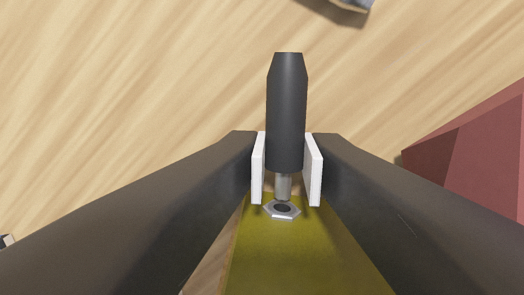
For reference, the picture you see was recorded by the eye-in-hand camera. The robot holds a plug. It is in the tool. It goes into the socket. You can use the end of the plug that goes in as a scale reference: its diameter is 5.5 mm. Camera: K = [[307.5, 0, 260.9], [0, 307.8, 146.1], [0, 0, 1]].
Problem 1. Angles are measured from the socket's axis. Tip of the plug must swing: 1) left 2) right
1
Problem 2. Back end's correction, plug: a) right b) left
a
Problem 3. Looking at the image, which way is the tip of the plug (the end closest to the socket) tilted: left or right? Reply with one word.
right
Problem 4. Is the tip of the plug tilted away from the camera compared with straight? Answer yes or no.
no
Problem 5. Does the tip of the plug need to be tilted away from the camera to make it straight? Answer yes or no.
yes
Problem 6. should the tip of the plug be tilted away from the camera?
yes
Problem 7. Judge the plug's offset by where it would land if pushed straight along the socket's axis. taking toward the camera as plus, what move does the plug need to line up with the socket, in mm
+3.0 mm
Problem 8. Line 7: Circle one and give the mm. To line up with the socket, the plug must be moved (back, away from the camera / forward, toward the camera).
Forward, toward the camera, 3.0 mm
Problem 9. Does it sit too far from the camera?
Yes.
